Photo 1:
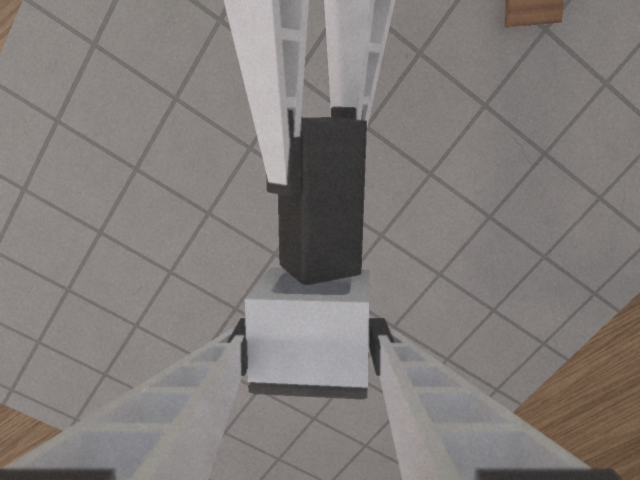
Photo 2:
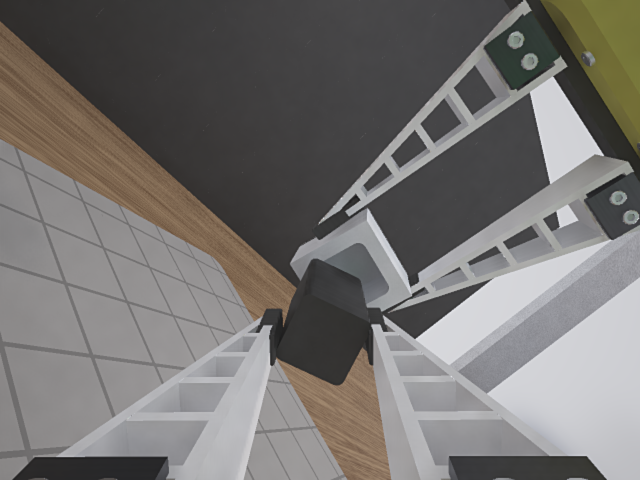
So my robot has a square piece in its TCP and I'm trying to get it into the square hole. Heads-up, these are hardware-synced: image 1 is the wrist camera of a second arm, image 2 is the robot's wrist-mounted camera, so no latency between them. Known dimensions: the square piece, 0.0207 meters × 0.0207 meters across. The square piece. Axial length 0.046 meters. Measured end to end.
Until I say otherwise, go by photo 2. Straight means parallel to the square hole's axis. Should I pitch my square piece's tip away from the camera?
No.
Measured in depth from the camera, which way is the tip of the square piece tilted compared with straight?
Away from the camera
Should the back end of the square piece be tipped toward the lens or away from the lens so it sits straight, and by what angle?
Away from the lens, 5°
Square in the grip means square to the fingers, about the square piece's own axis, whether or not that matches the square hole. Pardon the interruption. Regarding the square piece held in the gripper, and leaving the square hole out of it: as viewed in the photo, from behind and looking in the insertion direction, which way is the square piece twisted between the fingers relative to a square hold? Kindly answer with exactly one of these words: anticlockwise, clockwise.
clockwise
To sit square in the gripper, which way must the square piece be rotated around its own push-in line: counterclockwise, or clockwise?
It must be rotated counterclockwise, by 27 degrees.
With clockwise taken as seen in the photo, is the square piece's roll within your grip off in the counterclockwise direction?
No
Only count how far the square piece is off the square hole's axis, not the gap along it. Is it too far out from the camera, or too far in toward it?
Too far out from the camera, 6.4 mm.
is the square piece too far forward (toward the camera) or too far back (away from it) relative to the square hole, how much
too far back, 6.4 mm
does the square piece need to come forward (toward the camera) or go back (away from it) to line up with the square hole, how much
forward, 6.4 mm
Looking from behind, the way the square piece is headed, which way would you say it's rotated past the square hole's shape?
Counterclockwise.
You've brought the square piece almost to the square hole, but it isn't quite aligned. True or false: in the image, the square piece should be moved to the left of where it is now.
False
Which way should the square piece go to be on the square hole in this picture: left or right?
right
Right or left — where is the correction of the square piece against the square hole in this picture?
Right
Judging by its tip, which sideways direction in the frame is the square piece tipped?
Left
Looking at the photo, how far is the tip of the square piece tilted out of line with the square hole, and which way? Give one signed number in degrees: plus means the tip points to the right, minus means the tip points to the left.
-4°
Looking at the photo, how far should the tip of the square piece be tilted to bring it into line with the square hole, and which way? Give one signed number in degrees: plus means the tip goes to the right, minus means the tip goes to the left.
4°
